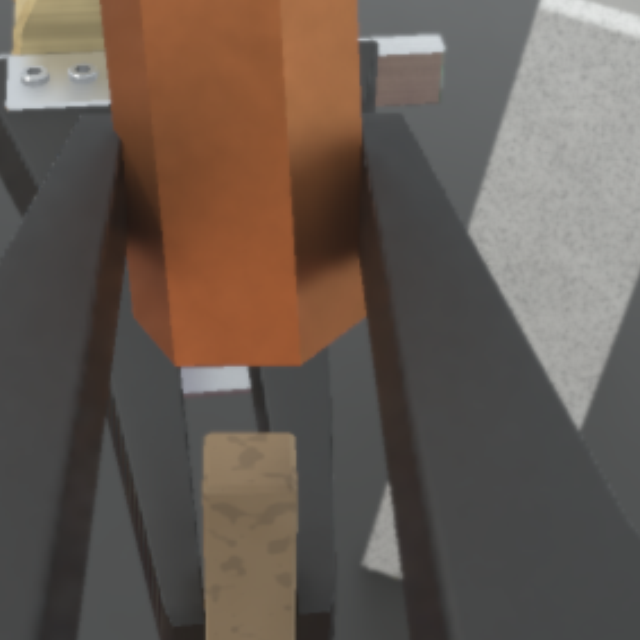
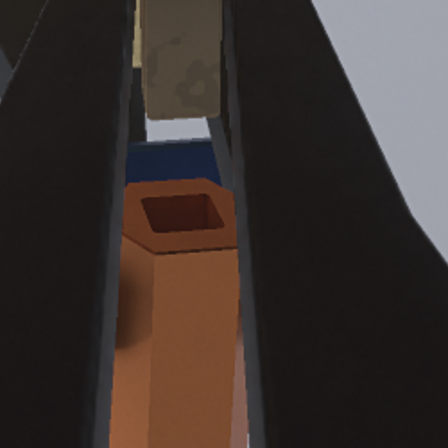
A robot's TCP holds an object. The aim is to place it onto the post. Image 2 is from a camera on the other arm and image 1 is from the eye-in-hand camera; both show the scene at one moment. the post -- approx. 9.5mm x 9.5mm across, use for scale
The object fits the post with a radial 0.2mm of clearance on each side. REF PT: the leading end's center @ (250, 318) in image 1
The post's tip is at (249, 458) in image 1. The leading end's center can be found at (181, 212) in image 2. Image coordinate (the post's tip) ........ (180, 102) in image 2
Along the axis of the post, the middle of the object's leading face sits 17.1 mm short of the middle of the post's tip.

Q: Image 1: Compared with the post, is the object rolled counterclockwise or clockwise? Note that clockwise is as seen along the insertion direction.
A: clockwise

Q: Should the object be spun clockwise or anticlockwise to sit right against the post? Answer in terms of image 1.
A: anticlockwise

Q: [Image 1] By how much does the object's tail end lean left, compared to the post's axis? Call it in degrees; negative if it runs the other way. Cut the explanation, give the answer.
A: 4

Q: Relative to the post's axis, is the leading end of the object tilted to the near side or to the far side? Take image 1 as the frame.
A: near side

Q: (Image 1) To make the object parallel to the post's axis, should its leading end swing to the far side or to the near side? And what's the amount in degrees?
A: 7° to the far side
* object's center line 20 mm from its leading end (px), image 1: (236, 122)
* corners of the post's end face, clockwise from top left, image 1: (209, 433), (289, 432), (291, 484), (208, 485)
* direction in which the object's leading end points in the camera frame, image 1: [0.05, 0.92, 0.39]
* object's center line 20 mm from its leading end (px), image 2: (176, 342)
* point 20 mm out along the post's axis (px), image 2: (181, 230)
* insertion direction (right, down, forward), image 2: [-0.01, -0.93, -0.37]
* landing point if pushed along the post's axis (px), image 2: (180, 102)
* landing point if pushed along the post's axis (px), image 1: (250, 458)
